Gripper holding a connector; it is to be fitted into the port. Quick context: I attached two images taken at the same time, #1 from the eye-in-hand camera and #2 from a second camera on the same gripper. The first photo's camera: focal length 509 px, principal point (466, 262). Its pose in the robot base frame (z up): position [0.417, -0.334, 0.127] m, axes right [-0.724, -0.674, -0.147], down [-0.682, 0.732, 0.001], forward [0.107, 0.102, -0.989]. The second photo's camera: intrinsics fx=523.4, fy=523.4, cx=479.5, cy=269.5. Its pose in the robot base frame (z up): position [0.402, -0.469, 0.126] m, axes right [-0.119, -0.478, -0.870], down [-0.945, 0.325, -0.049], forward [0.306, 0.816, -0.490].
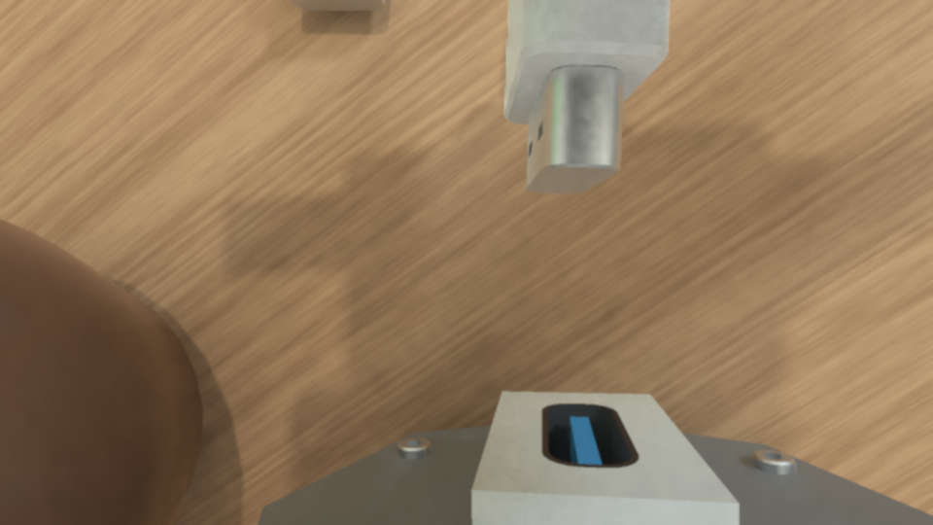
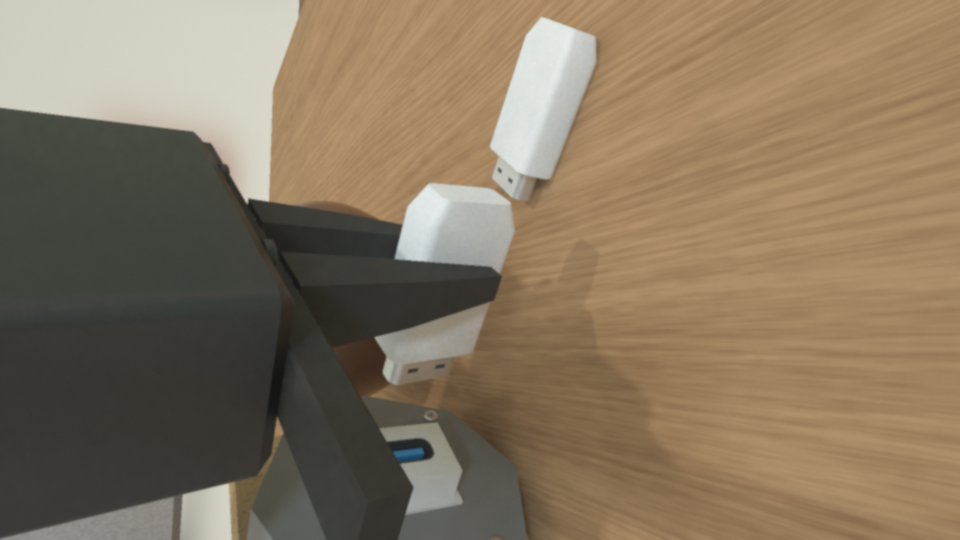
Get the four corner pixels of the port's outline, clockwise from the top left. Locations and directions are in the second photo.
(363, 445), (425, 438), (434, 457), (370, 466)
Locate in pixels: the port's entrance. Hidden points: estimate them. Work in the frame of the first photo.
(583, 429)
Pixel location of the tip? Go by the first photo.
(566, 182)
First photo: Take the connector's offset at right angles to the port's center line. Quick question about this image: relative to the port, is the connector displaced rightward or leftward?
It's displaced leftward.
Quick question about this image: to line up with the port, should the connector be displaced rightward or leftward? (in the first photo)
It should be displaced rightward.
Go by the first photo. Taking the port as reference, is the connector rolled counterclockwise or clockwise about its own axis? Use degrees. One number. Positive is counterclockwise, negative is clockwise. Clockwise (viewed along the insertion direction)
8
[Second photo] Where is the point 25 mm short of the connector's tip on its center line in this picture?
(441, 290)
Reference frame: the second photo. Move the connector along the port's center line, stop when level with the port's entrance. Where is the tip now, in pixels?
(396, 448)
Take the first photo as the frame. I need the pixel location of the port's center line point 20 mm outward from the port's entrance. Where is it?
(580, 238)
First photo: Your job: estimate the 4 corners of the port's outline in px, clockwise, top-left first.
(546, 404), (609, 406), (637, 466), (548, 463)
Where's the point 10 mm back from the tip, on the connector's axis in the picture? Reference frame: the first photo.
(570, 86)
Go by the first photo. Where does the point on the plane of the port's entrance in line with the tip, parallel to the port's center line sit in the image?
(571, 431)
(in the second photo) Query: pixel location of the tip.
(416, 372)
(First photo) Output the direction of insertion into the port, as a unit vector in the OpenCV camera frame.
[0.02, 1.00, 0.00]
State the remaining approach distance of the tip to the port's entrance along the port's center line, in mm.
25.8 mm
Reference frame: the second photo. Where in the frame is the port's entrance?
(399, 451)
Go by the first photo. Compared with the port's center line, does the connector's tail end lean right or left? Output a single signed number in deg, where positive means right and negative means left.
3
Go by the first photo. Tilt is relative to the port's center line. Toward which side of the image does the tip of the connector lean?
Left
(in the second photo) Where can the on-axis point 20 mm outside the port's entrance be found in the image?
(415, 393)
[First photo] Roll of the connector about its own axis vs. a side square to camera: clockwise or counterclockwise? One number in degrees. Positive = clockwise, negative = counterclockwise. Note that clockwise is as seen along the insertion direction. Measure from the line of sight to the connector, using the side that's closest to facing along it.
-11
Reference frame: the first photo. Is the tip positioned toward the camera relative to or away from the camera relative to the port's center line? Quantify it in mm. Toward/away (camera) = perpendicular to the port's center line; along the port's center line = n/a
0.6 mm toward
